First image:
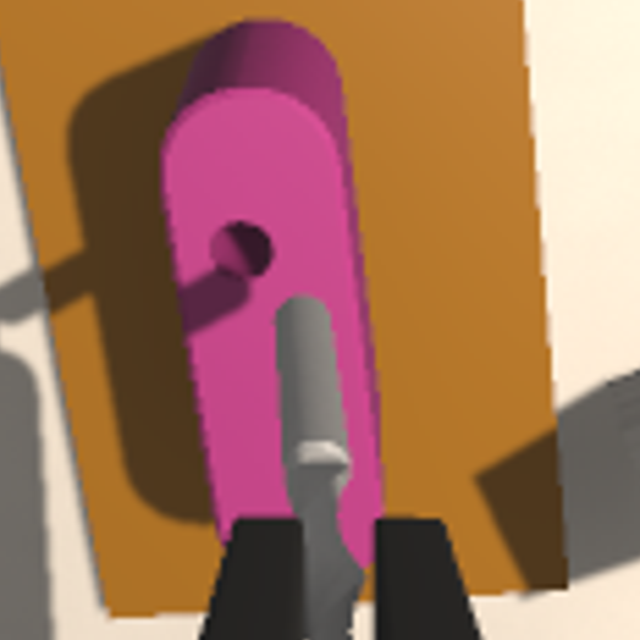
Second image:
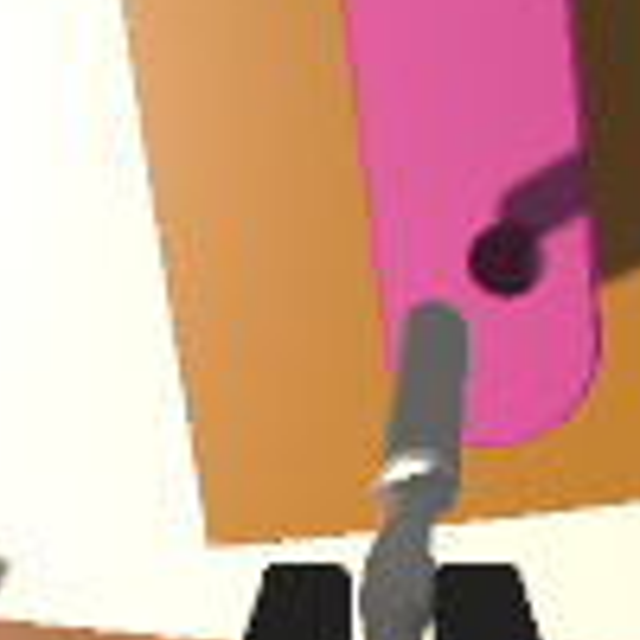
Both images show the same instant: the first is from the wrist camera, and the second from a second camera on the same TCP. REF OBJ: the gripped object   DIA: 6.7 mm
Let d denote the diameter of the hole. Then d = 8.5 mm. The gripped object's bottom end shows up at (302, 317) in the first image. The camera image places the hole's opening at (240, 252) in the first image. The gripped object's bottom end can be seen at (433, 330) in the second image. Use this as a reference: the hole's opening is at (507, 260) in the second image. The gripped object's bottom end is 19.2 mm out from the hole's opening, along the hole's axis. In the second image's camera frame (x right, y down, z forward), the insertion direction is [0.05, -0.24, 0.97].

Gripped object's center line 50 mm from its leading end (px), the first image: (327, 576)
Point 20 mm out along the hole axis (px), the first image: (228, 320)
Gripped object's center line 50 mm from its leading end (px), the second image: (405, 593)
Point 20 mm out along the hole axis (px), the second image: (524, 331)
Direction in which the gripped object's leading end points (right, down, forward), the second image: [0.13, -0.24, 0.96]
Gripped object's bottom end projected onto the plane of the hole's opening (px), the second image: (426, 262)
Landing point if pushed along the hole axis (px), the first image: (306, 252)

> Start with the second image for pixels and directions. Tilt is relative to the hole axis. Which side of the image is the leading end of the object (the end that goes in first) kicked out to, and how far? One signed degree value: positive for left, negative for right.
-4°

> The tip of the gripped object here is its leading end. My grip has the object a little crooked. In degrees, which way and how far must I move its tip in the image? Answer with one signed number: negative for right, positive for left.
4°

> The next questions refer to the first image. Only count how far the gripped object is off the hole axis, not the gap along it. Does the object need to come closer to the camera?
No.

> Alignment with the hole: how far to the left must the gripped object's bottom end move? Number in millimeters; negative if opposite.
8.7

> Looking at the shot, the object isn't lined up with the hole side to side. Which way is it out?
Right
